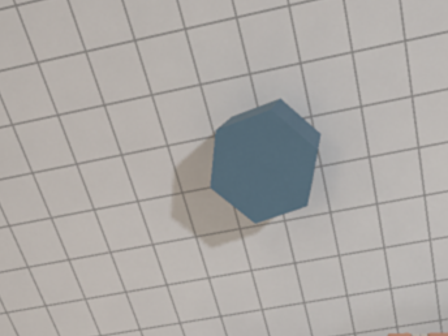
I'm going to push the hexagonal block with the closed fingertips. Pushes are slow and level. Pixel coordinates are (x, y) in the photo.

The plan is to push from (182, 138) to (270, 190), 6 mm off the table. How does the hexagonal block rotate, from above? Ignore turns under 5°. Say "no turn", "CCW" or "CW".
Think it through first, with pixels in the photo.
In the photo, it goes mostly right.
The center of mass is at (268, 159). Projected to the push's height, it's at (271, 153).
The push's line passes below the center of mass.
Pushing right, below the center of mass, turns it counterclockwise.
Answer: CCW
